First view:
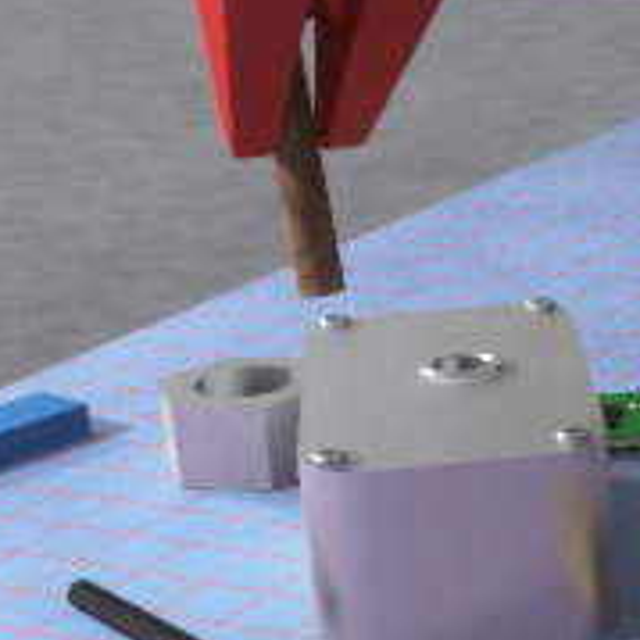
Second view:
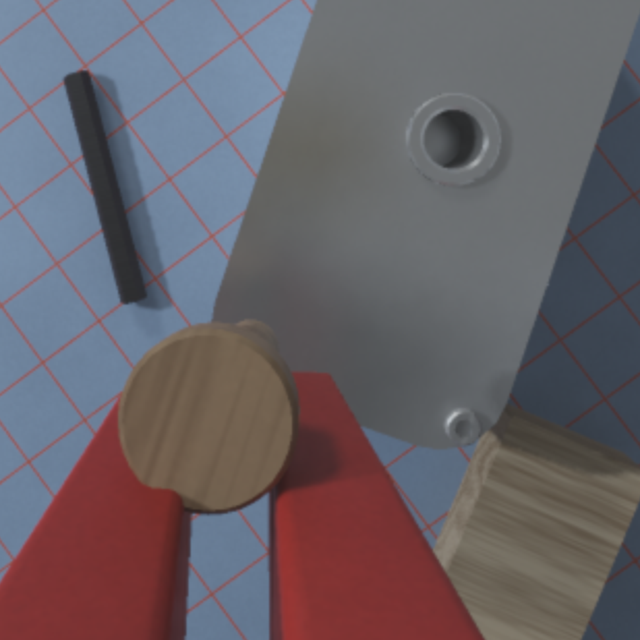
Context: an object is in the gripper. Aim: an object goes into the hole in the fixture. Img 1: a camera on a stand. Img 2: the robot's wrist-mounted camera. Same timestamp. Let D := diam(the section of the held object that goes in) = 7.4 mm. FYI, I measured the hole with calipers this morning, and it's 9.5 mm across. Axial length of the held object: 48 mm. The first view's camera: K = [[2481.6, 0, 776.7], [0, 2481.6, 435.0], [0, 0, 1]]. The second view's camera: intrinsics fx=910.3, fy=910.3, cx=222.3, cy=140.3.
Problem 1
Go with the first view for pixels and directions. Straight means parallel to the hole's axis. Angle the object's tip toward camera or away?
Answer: away
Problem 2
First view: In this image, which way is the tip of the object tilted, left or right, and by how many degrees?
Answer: Right, 5 degrees
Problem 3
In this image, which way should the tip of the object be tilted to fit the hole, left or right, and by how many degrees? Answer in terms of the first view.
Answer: Left, 5 degrees
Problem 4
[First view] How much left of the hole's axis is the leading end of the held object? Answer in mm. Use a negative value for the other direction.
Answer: 22
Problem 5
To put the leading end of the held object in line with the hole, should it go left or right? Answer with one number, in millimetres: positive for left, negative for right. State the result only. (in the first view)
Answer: -22
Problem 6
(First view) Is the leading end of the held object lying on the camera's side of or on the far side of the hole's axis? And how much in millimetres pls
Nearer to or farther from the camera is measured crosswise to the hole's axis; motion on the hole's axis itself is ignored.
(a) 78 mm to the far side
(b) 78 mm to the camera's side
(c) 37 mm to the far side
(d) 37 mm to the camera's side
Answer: d
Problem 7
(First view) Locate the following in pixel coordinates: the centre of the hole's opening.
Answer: (462, 362)
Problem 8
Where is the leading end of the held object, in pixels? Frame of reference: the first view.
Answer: (322, 292)
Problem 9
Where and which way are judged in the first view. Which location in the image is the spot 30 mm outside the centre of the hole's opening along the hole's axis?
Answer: (447, 194)
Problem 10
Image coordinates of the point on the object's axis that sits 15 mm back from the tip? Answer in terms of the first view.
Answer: (304, 198)
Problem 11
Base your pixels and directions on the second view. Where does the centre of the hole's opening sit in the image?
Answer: (454, 139)
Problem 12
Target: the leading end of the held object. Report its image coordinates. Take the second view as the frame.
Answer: (251, 347)
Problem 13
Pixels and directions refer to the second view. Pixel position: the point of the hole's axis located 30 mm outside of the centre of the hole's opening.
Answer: (502, 136)
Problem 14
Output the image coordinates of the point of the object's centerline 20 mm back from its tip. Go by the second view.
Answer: (237, 370)
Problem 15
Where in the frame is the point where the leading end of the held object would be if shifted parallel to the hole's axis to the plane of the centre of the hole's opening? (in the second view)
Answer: (254, 314)
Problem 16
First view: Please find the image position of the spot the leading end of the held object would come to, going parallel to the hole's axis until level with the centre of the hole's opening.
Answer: (338, 440)
